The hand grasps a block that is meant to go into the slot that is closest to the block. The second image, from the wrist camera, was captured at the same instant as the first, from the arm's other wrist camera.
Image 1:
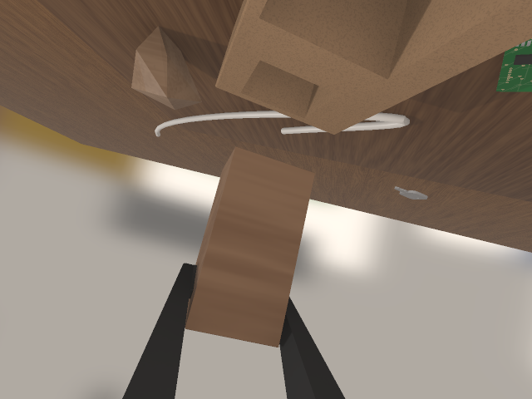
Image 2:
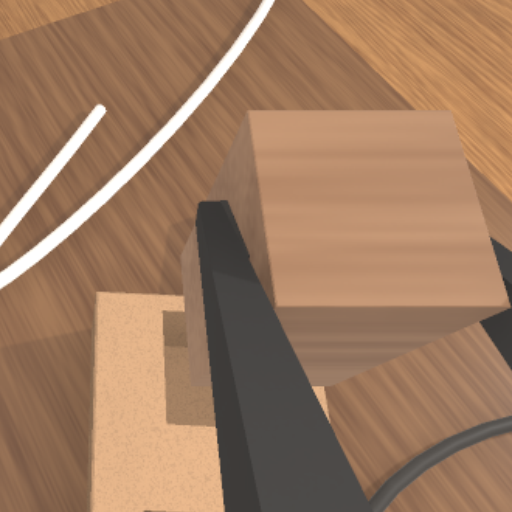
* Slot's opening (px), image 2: x=222, y=367
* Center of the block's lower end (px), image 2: x=251, y=318

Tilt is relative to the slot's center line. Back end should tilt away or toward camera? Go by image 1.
away

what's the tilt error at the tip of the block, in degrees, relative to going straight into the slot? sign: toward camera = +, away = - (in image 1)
-7°
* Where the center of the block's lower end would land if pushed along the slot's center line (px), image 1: x=286, y=94
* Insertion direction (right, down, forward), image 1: [0.27, -0.95, 0.13]
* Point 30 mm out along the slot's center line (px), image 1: x=270, y=146
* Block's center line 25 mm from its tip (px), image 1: x=253, y=217
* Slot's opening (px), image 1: x=285, y=93

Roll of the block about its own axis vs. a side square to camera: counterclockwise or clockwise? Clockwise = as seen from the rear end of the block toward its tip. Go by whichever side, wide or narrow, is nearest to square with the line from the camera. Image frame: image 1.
Clockwise
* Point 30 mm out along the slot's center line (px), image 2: x=244, y=336
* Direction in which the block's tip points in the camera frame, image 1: [0.23, -0.94, 0.24]

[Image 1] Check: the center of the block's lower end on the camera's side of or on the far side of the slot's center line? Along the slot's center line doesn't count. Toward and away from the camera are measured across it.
Far side
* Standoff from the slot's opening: 4.3 cm

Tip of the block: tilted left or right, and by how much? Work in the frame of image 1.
Left by 2°

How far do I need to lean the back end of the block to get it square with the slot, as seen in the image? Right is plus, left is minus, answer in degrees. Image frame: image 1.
-2°

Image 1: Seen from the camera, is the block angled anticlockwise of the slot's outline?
Yes

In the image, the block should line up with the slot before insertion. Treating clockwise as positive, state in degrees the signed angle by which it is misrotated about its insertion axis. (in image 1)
-3°
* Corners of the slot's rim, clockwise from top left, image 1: x=260, y=60, x=338, y=94, x=304, y=118, x=240, y=92
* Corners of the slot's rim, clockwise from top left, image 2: x=162, y=310, x=273, y=315, x=289, y=430, x=166, y=424
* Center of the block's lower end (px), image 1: x=264, y=171
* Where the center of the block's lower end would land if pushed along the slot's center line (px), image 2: x=219, y=365
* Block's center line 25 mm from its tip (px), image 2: x=278, y=292

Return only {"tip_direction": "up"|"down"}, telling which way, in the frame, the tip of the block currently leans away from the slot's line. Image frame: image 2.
{"tip_direction": "up"}

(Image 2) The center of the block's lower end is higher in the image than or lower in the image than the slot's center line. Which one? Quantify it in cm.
0.1 cm higher
